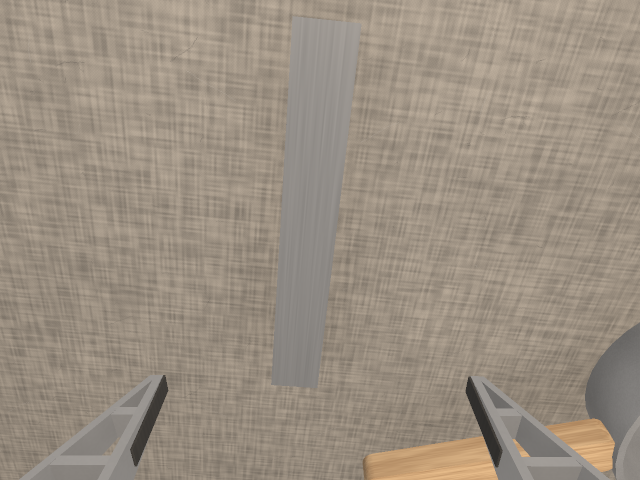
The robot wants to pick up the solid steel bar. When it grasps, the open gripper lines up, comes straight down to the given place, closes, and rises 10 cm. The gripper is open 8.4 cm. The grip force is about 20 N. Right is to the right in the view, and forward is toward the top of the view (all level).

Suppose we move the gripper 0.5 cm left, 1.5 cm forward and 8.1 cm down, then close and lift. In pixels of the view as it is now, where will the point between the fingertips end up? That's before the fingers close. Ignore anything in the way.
(306, 219)

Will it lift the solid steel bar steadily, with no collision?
Yes.
